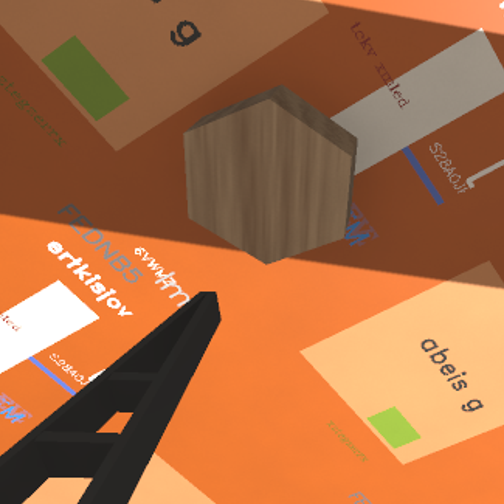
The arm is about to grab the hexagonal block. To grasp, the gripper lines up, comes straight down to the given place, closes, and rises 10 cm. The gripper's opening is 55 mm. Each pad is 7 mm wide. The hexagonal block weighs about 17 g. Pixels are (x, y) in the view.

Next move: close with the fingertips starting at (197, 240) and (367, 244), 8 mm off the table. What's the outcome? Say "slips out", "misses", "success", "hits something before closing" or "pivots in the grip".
slips out
